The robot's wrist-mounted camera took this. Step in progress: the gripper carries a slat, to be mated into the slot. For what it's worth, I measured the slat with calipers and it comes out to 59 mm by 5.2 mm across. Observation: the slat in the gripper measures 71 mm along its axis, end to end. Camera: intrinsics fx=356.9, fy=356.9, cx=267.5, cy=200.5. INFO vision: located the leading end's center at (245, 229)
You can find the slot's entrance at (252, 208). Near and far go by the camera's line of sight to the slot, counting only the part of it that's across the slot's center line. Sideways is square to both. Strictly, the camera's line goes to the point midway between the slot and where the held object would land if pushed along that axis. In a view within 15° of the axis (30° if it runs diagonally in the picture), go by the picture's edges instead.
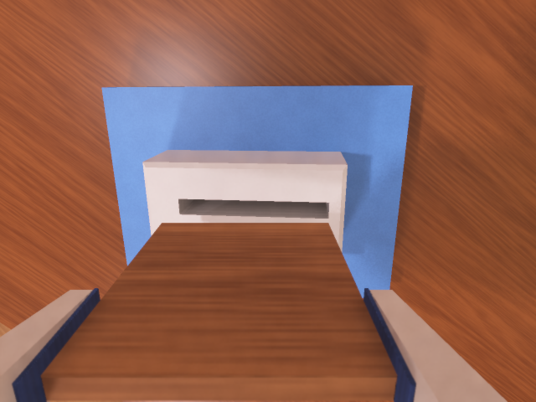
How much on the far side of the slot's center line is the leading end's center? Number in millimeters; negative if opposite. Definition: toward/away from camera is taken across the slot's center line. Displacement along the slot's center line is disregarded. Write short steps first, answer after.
Leading end at (245, 229), slot at (252, 208)
Gap along the axis ≈ 17.0 mm
Pushed straight in, it lands at (251, 213)
Its miss has a component of 4.3 px away from the camera
Scale that way ≈ 2.33 px/mm
Offset = 4.3 / 2.33 = 1.8 mm
So: 1.8
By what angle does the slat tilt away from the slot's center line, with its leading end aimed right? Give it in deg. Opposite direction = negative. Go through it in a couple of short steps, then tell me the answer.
Leading end at (245, 229)
50 mm back along its center line: (231, 313)
If it were straight, that would be at (210, 315)
The difference has a component of 19.1 px right
At about 4.46 px/mm, that's 19.1 / 4.46 = 4.3 mm
Its rear end leans asin(4.3 / 50) = 5° that way, so its leading end points left
So: -5
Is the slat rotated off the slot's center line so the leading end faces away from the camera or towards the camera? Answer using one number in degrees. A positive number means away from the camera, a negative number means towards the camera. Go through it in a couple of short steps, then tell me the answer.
Leading end at (245, 229)
50 mm back along its center line: (231, 313)
If it were straight, that would be at (210, 315)
The difference has a component of 8.6 px towards the camera
At about 3.73 px/mm, that's 8.6 / 3.73 = 2.3 mm
Its rear end leans asin(2.3 / 50) = 3° that way, so its leading end points away from the camera
So: 3
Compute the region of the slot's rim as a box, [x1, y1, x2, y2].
[178, 198, 329, 218]
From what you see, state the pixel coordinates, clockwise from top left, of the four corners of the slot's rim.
(178, 198), (329, 202), (328, 218), (179, 214)
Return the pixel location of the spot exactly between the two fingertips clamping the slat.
(232, 304)
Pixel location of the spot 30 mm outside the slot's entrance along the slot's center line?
(239, 239)
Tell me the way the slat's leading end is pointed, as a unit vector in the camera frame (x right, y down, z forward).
[0.00, -0.30, 0.95]
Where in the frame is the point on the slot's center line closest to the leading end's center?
(245, 224)
